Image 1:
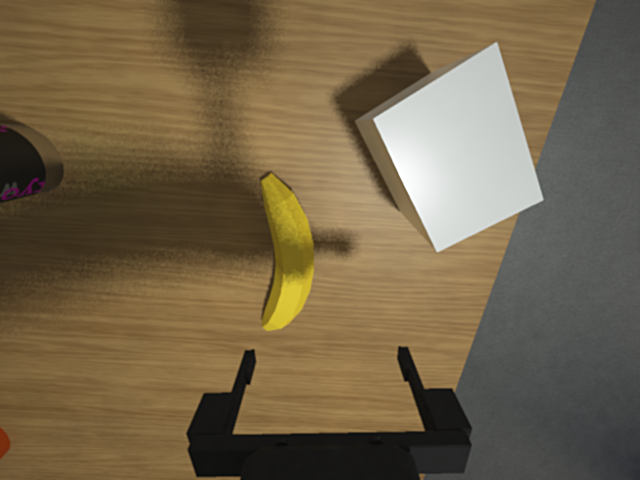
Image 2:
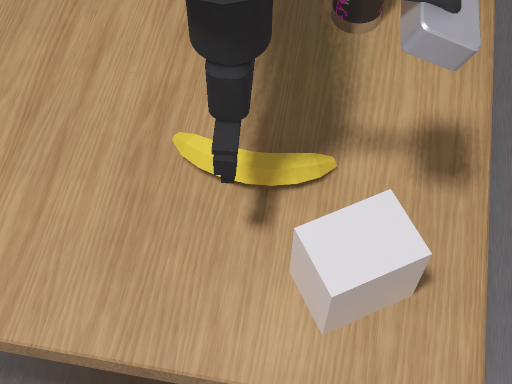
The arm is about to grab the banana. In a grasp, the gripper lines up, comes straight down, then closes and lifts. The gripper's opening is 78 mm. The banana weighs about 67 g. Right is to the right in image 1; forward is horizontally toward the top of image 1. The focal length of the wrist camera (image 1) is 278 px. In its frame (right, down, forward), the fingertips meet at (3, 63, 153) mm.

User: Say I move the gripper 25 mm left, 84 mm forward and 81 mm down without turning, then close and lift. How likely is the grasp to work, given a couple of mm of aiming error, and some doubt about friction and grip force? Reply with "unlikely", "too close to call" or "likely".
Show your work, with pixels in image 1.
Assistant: Open fingertips: (234, 176) and (345, 173)
Their height above the table: 17 mm
Way in: clear.
Between the pads: nothing. They close 5 mm short of it.
Answer: unlikely

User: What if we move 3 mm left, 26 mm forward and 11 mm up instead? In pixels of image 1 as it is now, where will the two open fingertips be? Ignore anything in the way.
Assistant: (240, 330) and (403, 327)

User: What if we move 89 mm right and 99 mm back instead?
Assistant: (397, 465) and (511, 463)

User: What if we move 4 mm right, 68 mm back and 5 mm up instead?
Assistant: (270, 443) and (394, 441)

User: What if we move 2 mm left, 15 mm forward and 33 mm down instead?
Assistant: (261, 298) and (383, 295)
